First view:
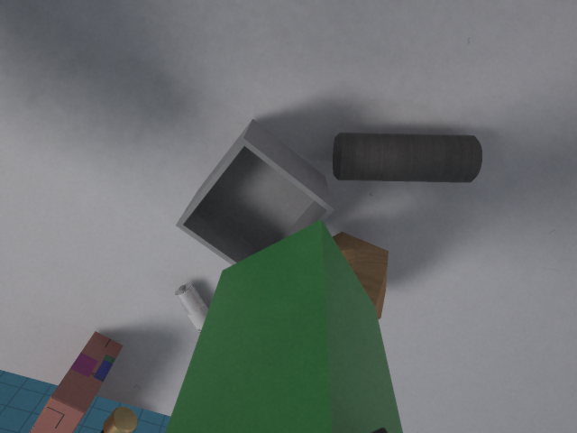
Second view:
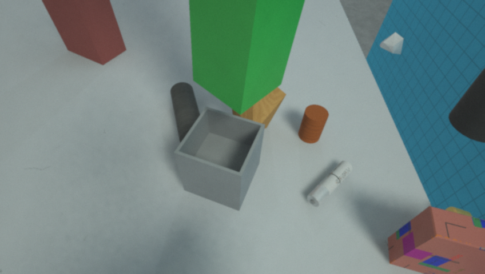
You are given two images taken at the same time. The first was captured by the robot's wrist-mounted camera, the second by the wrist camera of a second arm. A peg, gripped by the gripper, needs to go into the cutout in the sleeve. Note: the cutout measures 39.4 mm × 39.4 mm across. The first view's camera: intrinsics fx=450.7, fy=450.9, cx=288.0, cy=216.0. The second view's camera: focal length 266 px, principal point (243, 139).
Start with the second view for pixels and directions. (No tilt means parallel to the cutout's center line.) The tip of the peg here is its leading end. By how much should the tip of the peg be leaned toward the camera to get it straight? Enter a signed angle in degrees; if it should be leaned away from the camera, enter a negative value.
1.7°
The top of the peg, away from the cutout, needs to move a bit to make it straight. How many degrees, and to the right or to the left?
3.9° to the left
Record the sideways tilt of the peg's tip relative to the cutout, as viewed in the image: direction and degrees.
Left, 3.9°
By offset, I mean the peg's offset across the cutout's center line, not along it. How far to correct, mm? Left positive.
10 mm
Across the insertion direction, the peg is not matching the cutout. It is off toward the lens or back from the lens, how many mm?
Back from the lens, 20 mm.
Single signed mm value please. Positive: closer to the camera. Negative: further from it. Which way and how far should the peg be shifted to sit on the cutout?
20
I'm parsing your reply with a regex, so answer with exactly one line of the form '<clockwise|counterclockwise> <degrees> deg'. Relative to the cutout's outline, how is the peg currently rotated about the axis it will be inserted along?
clockwise 20.4 deg
